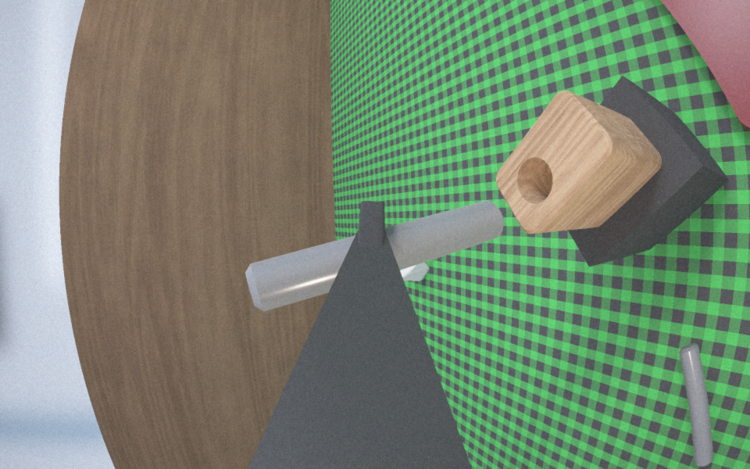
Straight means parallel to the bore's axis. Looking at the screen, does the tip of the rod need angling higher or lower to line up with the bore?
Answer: Lower
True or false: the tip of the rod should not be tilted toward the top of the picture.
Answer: True
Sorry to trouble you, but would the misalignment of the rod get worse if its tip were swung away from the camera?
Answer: No
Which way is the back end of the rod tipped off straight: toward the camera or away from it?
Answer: The back end is tipped away from the camera.
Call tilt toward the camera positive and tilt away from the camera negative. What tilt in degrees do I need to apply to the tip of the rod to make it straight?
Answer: -5°
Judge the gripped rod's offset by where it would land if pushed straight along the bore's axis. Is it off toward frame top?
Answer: No
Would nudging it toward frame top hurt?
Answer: No
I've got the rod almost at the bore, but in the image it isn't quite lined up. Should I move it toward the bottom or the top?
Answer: top
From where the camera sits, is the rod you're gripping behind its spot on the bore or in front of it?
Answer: Behind
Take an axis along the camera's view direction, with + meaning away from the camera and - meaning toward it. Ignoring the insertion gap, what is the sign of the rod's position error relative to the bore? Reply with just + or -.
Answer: +
